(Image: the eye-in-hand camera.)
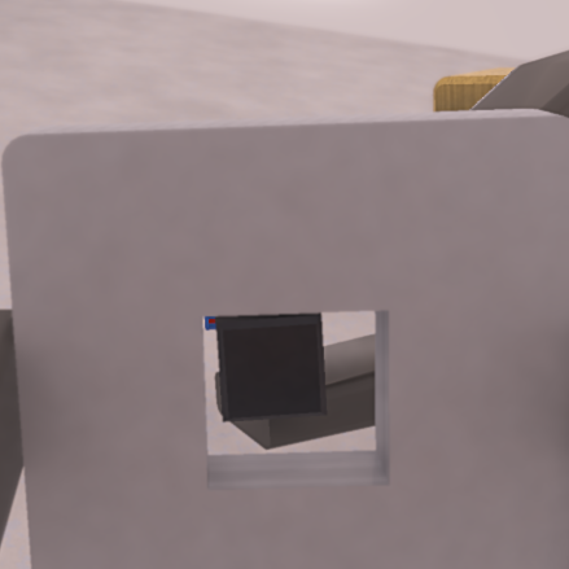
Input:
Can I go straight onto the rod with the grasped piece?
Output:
Not yet. Twist the grasped piece 2.0 deg counterclockwise, as seen from its rear end. Shift the grasped piece 2 mm left and 4 mm away from the camera. Then guide it straight on.
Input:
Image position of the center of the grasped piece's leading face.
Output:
[289, 372]
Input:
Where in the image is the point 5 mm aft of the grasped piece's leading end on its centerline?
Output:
[294, 393]
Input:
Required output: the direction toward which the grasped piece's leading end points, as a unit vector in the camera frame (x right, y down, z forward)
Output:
[0.01, -0.17, 0.99]
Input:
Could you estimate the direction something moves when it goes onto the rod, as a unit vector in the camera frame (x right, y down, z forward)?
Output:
[0.00, -0.17, 0.99]
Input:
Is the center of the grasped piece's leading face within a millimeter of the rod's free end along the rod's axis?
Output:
no
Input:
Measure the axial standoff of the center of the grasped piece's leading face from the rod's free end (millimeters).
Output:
10
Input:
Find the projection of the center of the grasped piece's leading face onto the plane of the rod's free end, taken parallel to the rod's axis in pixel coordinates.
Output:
[280, 336]
